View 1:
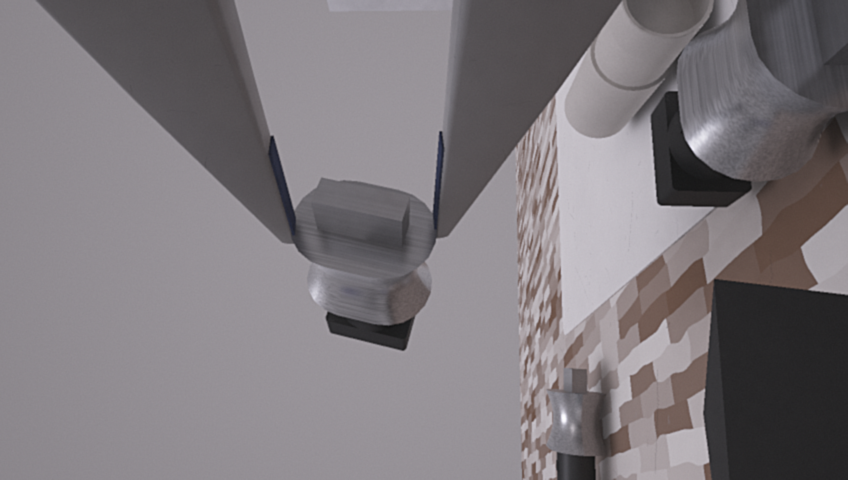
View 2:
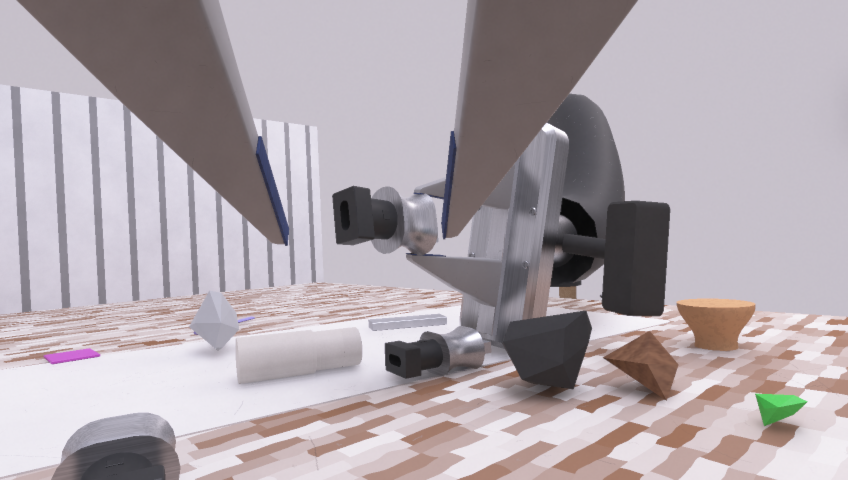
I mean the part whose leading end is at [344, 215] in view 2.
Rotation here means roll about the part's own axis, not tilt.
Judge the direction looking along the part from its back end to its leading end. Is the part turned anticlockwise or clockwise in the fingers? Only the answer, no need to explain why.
Clockwise
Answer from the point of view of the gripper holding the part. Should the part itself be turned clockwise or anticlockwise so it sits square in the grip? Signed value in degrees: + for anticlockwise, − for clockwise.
18
